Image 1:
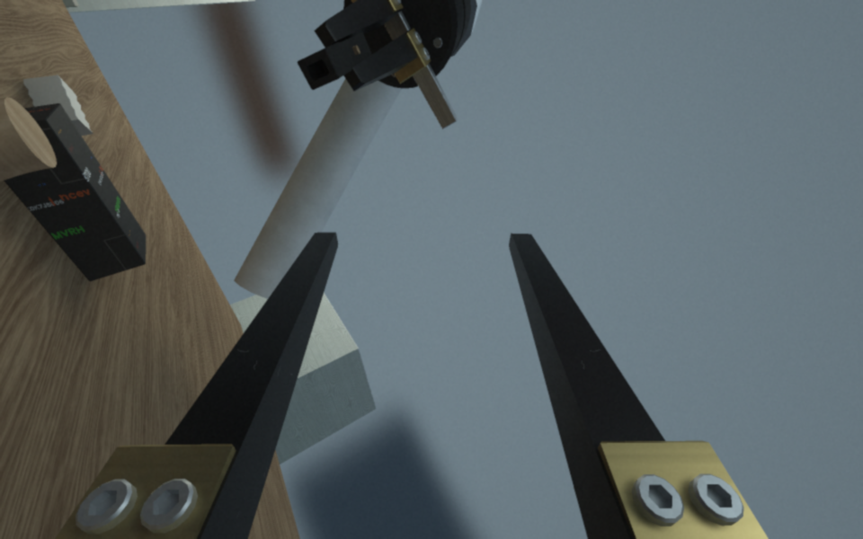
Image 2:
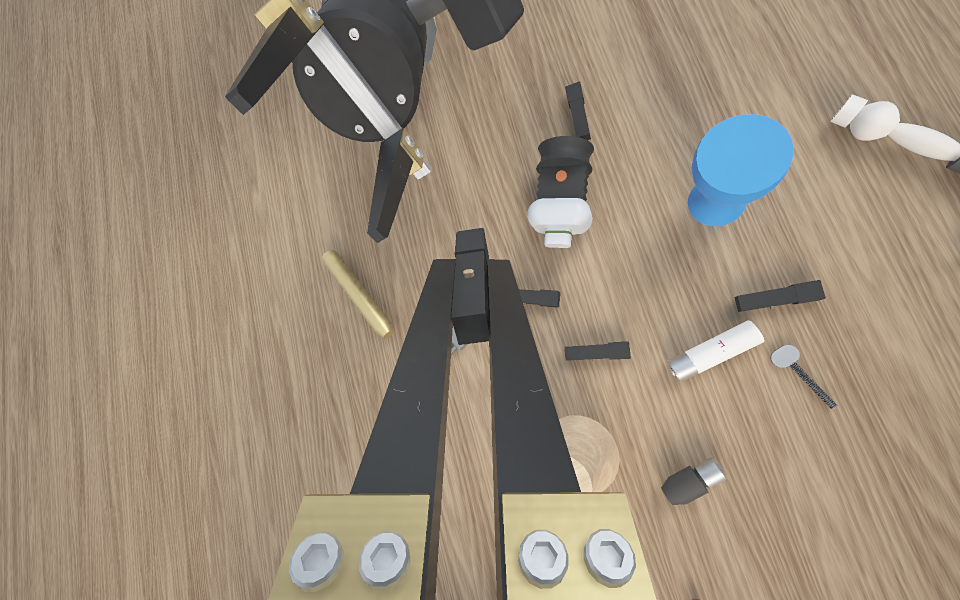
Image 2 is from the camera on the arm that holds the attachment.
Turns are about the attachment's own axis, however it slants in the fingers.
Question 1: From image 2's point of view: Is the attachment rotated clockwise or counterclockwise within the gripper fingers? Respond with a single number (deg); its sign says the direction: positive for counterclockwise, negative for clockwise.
+10
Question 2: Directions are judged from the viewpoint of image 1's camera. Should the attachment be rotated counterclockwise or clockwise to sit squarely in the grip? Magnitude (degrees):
10 degrees counterclockwise
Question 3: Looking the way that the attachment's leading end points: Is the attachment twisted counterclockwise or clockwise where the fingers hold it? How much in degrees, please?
10 degrees counterclockwise
